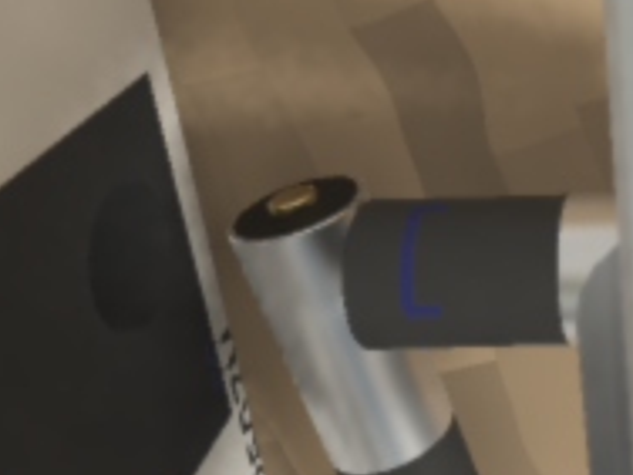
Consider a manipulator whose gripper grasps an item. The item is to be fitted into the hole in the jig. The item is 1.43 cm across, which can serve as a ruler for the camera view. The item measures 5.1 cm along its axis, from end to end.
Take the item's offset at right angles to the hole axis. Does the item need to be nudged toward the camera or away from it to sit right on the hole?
Away from it

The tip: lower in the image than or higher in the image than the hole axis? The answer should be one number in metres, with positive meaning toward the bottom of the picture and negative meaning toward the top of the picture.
0.002

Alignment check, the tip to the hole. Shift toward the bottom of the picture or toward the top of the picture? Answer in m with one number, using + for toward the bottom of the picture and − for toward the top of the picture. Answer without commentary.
-0.002

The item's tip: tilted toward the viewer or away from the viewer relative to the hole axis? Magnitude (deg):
2° away

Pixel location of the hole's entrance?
(132, 257)

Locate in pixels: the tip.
(366, 274)

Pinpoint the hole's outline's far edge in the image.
(170, 256)

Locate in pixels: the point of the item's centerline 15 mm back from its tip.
(523, 270)

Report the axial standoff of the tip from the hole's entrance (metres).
0.023

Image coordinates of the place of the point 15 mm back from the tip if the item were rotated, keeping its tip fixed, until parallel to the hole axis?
(524, 271)

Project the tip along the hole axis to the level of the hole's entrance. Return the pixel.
(118, 279)
